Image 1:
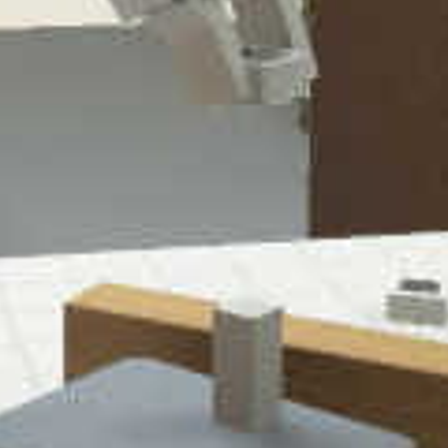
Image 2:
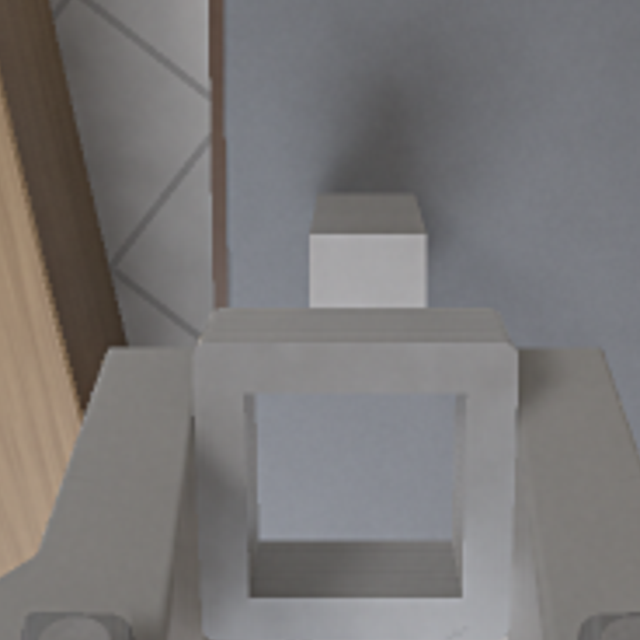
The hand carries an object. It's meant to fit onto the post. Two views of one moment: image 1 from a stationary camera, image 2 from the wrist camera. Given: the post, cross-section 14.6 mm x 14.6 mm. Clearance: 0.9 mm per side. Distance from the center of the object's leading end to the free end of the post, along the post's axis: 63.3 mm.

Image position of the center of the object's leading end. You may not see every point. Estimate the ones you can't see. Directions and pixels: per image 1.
[253, 95]
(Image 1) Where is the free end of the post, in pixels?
[248, 306]
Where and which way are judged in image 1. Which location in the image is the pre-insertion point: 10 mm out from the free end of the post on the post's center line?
[248, 273]
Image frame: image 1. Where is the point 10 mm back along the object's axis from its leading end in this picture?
[254, 61]
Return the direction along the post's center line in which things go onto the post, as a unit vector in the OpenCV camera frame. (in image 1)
[0.00, 0.99, 0.13]
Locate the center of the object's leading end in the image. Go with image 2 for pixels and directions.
[355, 448]
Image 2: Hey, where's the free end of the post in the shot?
[367, 290]
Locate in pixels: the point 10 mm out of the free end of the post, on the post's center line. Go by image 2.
[368, 308]
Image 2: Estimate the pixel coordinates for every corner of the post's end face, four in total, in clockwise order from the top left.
[309, 233], [426, 233], [425, 347], [310, 347]
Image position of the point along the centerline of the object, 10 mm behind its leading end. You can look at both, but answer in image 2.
[355, 489]
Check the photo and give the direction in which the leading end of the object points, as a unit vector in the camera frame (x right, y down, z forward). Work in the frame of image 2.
[0.00, -0.25, 0.97]
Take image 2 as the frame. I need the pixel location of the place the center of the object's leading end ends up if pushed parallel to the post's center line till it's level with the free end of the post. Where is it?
[355, 291]
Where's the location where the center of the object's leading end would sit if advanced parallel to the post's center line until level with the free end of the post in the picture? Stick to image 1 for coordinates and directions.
[251, 305]
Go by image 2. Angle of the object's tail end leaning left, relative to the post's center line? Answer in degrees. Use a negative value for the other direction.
0
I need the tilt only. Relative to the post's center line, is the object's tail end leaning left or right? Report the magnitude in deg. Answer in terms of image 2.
0°
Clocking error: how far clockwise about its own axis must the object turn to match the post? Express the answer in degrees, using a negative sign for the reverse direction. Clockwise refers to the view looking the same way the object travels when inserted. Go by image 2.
0
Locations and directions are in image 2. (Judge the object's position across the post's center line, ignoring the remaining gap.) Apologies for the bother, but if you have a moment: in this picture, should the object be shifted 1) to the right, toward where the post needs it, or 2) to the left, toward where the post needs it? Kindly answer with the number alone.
1
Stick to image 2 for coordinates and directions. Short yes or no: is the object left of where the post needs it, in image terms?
Yes
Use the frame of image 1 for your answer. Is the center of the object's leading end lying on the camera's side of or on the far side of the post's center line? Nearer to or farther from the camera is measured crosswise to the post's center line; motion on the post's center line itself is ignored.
Far side
